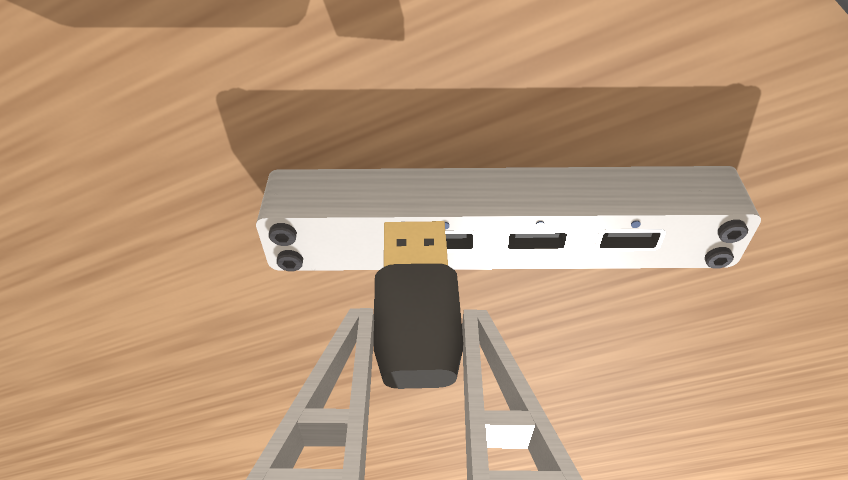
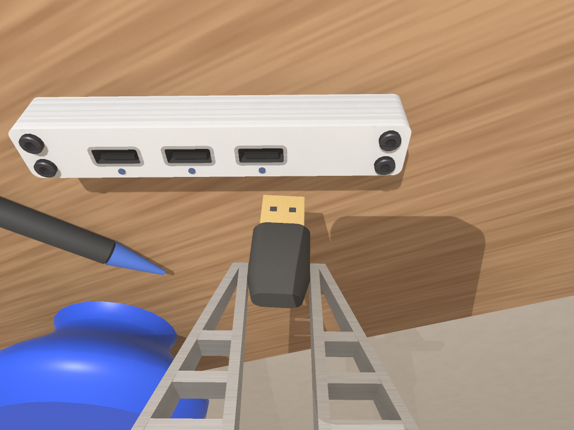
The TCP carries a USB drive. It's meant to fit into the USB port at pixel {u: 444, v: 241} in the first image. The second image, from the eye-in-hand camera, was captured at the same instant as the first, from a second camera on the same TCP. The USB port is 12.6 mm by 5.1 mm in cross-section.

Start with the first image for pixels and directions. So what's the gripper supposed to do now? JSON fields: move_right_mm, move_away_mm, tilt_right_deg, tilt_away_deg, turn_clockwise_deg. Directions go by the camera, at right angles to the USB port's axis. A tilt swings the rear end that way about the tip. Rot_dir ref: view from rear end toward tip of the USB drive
{"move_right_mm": 6.4, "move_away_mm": 11.3, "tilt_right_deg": -3, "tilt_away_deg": -1, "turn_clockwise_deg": -2}
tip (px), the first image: [414, 228]
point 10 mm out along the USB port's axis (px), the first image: [445, 277]
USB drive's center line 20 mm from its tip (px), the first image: [417, 311]
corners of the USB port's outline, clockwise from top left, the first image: [415, 234], [473, 233], [472, 249], [416, 249]
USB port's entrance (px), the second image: [261, 155]
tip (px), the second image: [283, 200]
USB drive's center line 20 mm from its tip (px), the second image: [280, 255]
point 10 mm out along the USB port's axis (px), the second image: [259, 179]
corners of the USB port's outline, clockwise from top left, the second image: [237, 148], [283, 148], [283, 162], [239, 162]
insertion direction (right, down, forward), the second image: [0.00, -0.74, 0.68]
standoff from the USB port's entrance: 6.7 mm
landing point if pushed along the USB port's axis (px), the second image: [283, 185]
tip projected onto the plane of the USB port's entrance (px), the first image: [414, 205]
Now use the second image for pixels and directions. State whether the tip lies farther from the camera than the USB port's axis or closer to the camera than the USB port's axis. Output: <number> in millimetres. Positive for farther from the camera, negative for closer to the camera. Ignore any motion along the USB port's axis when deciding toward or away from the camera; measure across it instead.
11.0
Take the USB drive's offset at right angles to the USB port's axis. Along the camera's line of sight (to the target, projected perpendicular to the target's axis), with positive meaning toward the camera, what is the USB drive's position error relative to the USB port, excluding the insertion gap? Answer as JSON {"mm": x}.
{"mm": -11.0}
